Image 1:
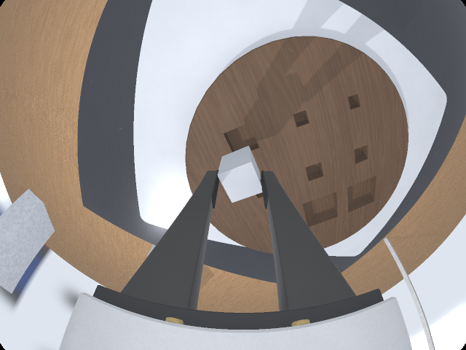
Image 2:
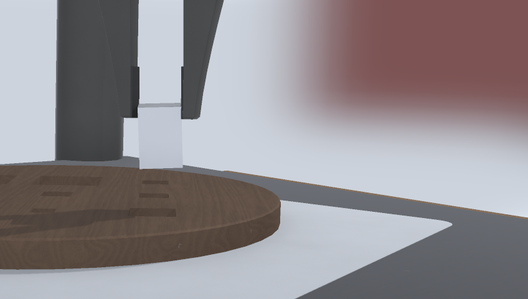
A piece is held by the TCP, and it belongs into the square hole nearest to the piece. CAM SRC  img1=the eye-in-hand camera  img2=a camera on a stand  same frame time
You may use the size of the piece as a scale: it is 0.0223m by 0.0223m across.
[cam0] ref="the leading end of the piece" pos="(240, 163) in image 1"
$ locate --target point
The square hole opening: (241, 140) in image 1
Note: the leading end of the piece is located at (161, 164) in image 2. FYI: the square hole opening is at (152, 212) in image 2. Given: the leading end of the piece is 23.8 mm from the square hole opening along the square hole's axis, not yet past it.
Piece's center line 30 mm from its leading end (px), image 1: (241, 182)
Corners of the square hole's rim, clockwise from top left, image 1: (223, 133), (249, 123), (259, 147), (234, 157)
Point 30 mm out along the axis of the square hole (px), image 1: (240, 154)
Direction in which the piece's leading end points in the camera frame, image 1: [0.04, -0.45, 0.89]
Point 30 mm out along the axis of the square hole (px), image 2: (153, 155)
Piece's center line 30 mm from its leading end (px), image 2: (159, 108)
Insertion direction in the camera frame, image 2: [-0.04, 0.99, 0.10]
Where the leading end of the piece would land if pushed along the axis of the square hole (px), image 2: (160, 209)
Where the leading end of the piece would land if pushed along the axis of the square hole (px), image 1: (241, 151)
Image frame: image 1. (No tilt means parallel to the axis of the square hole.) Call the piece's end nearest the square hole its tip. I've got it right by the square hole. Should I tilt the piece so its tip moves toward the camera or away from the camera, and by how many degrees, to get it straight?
Tip toward the camera, 4°
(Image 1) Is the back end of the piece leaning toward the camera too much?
Yes
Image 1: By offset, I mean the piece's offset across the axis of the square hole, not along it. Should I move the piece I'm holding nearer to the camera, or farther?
I should move it nearer.
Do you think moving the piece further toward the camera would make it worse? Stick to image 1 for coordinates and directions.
No
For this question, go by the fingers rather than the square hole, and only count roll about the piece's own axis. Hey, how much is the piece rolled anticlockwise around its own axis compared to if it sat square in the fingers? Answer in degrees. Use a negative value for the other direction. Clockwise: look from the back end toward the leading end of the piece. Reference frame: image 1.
23
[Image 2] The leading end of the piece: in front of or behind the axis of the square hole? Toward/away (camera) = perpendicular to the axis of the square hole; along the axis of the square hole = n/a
Behind
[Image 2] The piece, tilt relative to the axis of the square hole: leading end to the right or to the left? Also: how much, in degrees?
Right, 3°
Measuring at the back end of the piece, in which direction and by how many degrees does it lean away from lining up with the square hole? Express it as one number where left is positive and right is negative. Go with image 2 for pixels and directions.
+3°
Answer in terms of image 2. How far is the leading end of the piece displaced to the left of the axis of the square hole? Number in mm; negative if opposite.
-4.1
